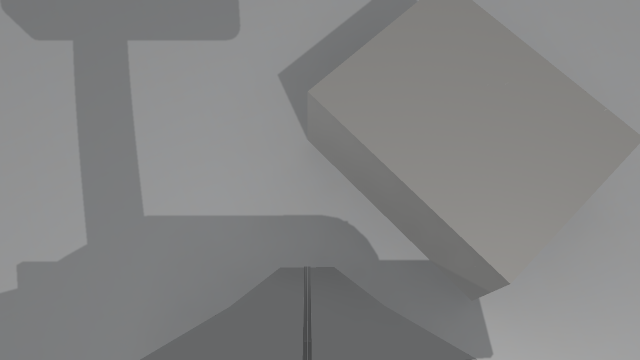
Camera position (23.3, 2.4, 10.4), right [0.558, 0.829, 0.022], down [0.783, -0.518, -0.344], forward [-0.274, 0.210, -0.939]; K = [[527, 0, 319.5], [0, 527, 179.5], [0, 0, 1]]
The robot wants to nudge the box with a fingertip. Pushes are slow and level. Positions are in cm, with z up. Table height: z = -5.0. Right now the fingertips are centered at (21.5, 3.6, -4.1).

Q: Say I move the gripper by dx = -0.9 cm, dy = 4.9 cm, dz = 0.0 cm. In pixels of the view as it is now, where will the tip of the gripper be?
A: (428, 170)

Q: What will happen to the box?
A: It slides along with almost no turn.

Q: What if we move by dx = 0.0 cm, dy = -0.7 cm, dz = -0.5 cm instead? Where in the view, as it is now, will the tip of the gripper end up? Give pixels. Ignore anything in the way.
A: (286, 306)

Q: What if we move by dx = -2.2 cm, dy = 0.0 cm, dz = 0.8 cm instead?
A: (261, 216)
